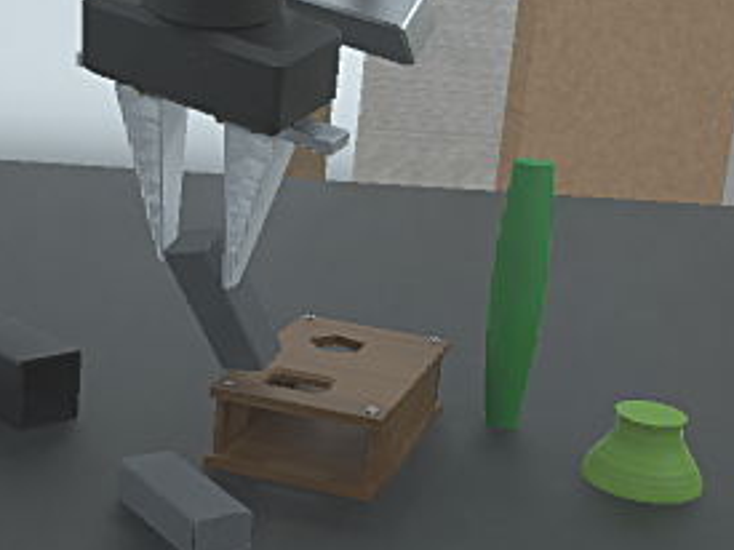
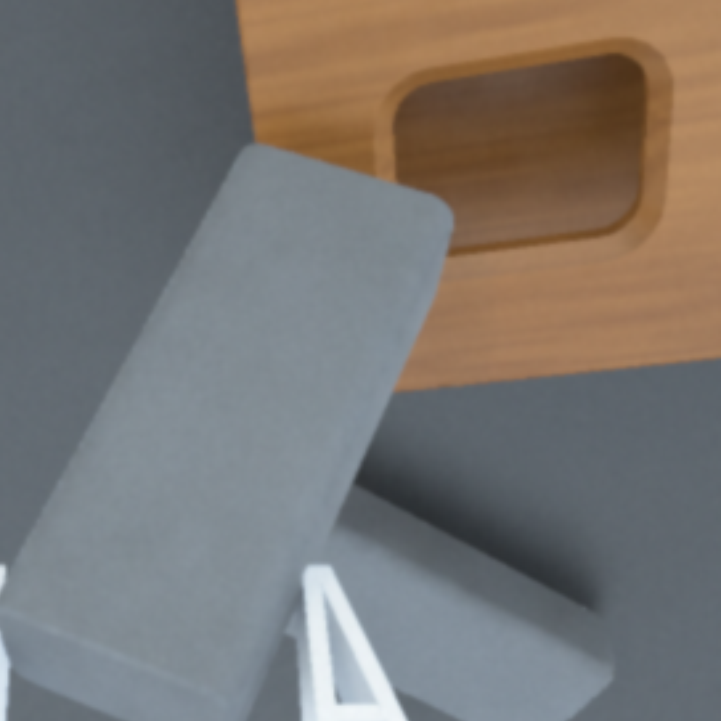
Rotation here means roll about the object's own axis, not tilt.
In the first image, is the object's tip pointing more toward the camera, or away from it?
Away
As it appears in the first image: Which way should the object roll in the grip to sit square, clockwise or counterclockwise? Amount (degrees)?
Clockwise, 2.8°
